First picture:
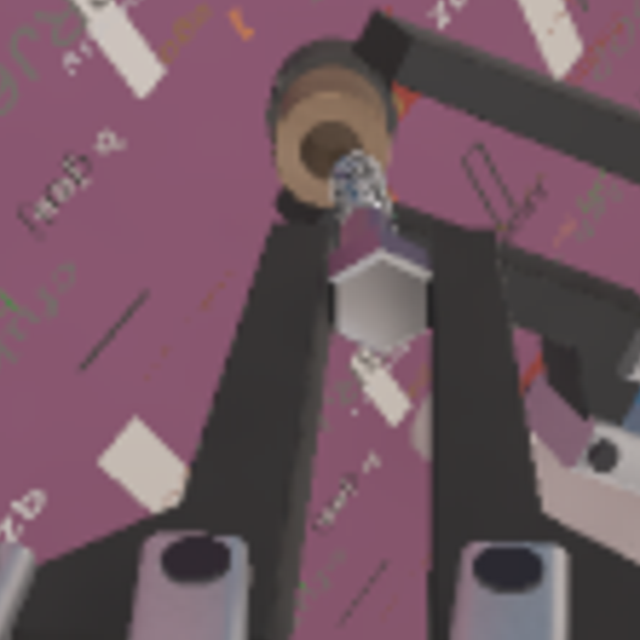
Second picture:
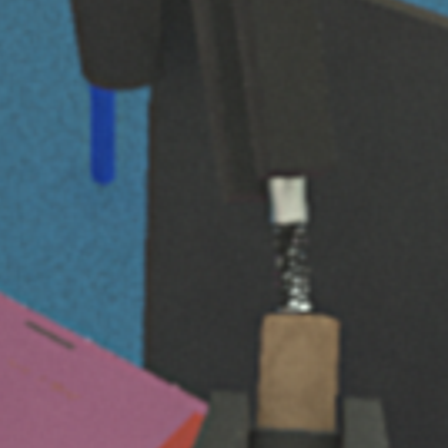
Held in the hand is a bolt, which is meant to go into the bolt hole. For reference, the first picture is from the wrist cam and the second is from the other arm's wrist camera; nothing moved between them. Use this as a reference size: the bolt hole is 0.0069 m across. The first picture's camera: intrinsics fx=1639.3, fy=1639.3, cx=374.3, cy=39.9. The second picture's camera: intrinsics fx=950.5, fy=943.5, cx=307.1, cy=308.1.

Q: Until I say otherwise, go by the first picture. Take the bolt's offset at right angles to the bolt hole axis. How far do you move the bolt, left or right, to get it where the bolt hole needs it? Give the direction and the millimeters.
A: 2.8 mm left
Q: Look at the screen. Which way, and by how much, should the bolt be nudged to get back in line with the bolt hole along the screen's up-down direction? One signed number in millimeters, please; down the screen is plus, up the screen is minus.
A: -2.6 mm
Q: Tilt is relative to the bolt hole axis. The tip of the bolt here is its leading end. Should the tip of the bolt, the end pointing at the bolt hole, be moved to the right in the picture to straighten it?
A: Yes
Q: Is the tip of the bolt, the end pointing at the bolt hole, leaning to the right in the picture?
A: No
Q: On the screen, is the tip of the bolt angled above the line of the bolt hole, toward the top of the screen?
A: Yes
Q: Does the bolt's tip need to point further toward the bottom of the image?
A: Yes
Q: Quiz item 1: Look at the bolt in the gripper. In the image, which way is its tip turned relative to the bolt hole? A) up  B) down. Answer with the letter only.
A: A
